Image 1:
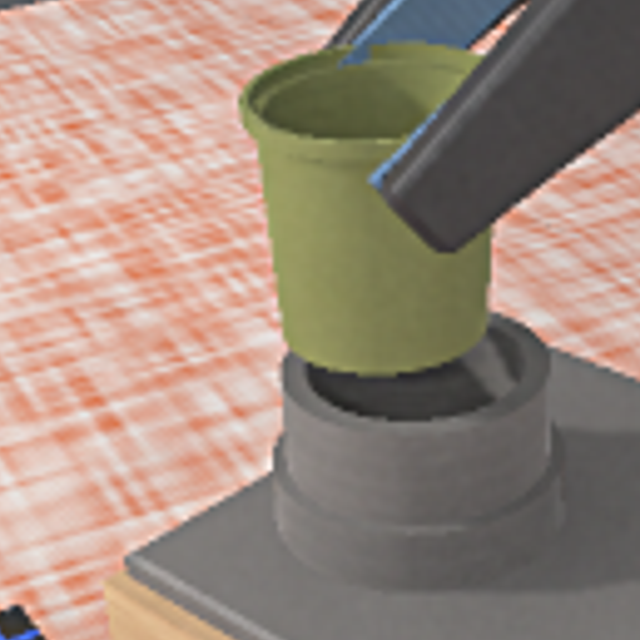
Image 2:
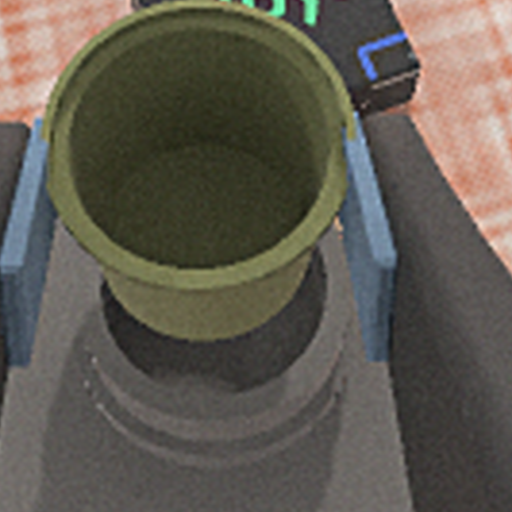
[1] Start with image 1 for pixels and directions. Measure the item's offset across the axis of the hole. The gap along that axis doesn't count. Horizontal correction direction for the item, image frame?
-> right
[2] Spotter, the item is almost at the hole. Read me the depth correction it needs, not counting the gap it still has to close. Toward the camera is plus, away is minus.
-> -1.8 mm
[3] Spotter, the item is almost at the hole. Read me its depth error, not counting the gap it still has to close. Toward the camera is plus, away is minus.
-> +1.8 mm
